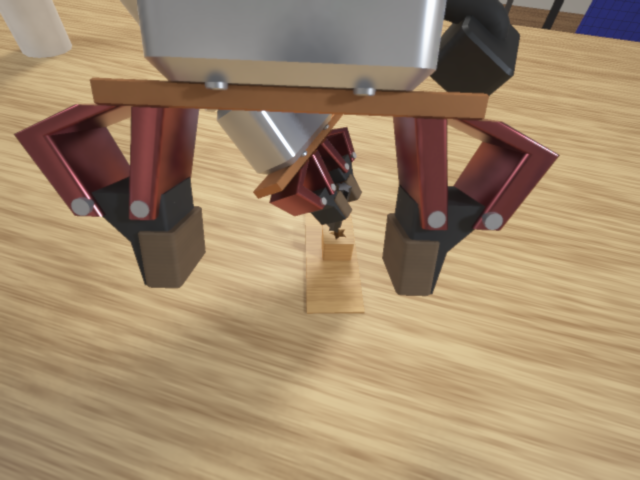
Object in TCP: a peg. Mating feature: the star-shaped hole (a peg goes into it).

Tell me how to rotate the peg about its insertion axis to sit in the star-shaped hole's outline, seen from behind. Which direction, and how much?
Counterclockwise, 27 degrees
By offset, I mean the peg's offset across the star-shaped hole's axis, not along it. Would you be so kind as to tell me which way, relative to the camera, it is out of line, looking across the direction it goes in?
Toward the camera
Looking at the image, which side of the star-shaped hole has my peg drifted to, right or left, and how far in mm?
Left, 4 mm
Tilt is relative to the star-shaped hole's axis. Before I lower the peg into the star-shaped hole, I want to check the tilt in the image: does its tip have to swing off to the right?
Yes
